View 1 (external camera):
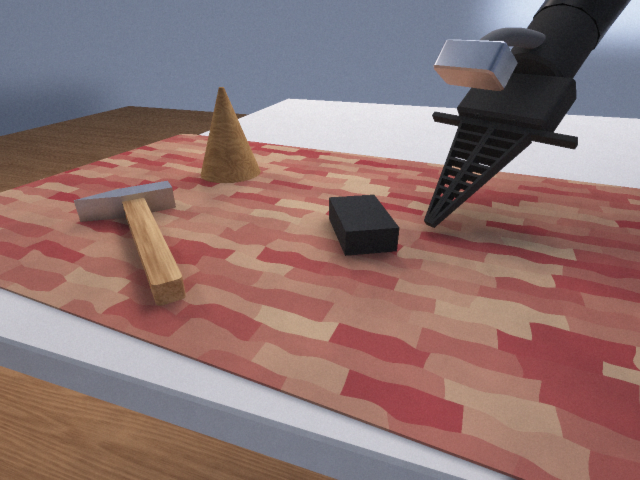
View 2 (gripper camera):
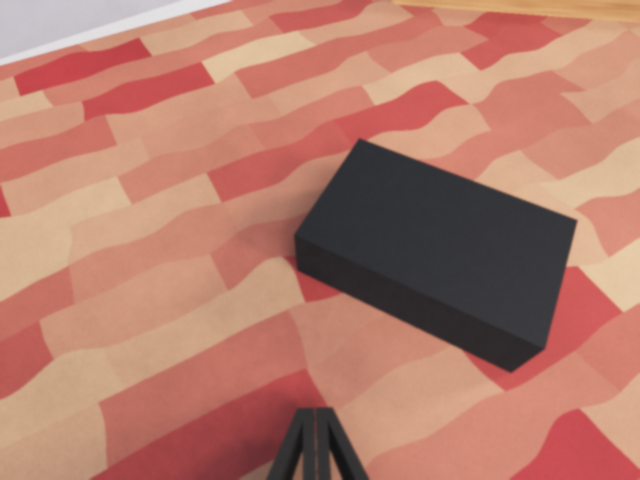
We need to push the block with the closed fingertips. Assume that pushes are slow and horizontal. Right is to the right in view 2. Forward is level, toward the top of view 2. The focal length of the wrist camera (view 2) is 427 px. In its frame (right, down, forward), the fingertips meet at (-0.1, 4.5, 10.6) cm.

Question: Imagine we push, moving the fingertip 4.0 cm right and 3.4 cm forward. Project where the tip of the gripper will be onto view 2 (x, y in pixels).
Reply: (452, 293)

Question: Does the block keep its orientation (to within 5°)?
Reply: No.
